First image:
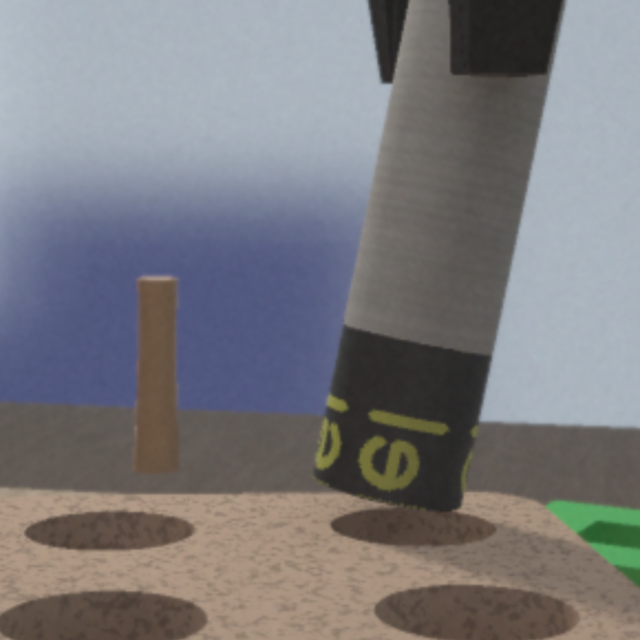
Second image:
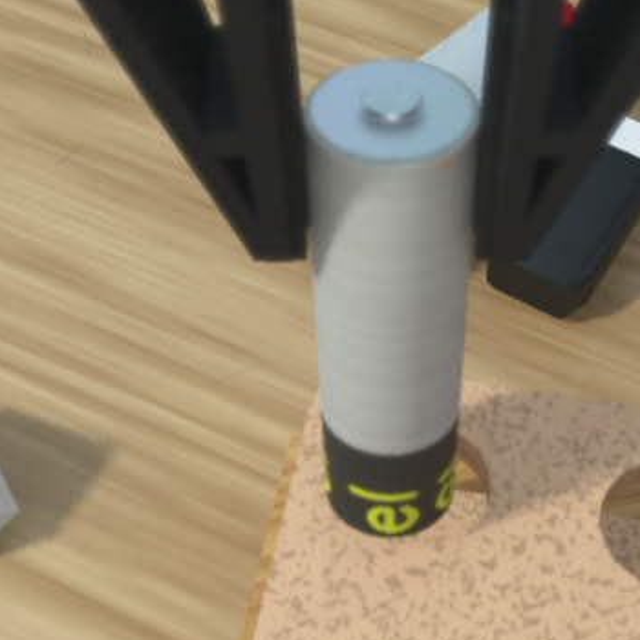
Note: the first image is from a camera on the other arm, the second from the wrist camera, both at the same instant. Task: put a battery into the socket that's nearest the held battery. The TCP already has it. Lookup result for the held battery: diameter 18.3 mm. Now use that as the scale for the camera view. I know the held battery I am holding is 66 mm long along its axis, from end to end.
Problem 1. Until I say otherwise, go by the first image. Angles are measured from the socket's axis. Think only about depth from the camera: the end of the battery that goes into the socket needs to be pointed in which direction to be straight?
Away from the camera
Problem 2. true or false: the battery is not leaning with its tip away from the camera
true
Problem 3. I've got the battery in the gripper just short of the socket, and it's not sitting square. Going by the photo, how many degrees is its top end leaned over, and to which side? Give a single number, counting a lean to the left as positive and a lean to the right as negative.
-10.6°
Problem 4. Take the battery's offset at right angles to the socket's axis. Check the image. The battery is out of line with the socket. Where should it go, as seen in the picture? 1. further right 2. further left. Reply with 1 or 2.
1
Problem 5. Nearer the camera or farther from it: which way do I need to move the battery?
Nearer the camera.
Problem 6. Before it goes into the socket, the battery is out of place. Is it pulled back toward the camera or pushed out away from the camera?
Pushed out
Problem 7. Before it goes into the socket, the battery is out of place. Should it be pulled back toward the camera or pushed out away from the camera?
Pulled back
